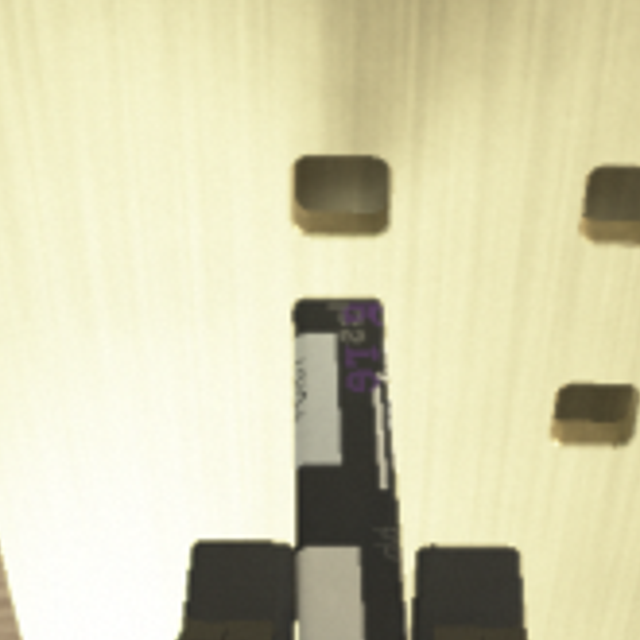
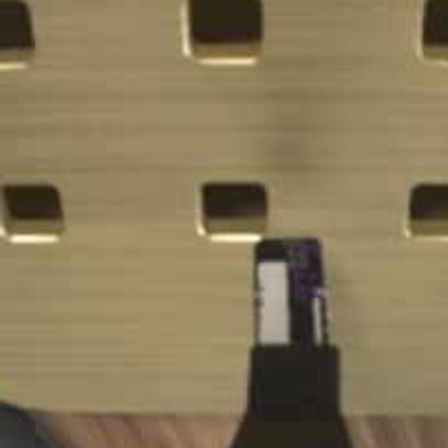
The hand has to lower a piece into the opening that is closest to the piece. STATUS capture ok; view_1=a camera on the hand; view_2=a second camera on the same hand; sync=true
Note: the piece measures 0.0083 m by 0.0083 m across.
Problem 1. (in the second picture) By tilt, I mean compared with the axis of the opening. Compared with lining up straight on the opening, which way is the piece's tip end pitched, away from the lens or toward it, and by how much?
Away from the lens, 3°
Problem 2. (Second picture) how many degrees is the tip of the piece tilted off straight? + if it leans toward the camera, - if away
-3°
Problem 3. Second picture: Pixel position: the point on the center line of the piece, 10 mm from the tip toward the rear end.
(290, 316)
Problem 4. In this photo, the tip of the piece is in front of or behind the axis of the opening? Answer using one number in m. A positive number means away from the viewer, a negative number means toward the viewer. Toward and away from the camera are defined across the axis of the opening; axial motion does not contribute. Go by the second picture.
-0.001
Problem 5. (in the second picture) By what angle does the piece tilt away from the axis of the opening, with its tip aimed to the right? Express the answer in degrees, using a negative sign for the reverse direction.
-2
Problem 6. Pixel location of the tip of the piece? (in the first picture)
(337, 330)
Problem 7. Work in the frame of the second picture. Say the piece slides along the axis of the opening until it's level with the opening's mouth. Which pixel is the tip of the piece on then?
(289, 211)
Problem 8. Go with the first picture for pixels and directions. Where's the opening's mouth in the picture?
(340, 197)
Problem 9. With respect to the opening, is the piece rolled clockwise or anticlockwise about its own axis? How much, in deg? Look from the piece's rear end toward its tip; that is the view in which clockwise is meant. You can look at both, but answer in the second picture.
0°
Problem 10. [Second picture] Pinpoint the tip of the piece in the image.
(288, 264)
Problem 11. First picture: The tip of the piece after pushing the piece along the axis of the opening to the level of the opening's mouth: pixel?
(340, 259)
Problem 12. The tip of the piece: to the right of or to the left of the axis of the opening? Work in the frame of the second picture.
Right
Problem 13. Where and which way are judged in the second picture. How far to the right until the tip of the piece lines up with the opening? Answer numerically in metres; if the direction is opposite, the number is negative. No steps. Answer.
-0.007
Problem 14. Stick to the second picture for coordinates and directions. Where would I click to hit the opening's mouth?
(233, 211)
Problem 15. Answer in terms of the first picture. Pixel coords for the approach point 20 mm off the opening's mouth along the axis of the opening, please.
(334, 334)
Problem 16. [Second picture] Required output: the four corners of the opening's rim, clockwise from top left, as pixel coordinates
(197, 183), (267, 183), (268, 237), (201, 237)
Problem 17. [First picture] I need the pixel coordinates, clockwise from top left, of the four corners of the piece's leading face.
(291, 297), (384, 295), (381, 362), (292, 363)
